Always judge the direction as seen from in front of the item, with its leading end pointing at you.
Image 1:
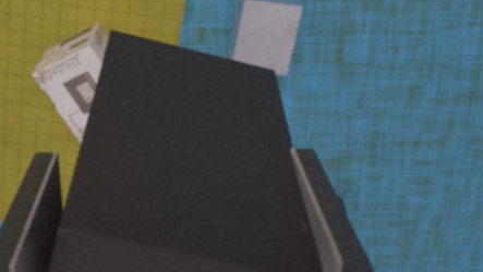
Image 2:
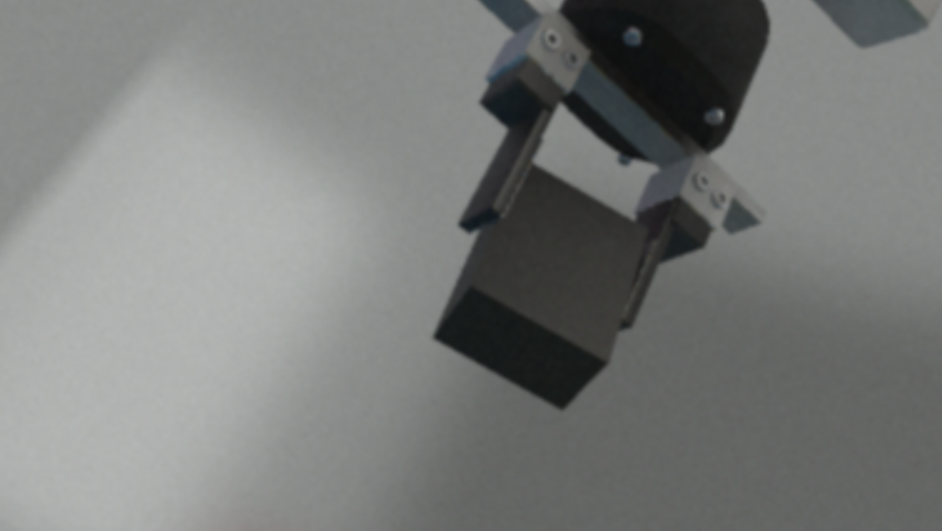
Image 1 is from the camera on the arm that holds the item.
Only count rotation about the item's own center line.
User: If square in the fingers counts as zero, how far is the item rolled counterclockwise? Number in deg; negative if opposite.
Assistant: 16

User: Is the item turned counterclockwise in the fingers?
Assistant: yes
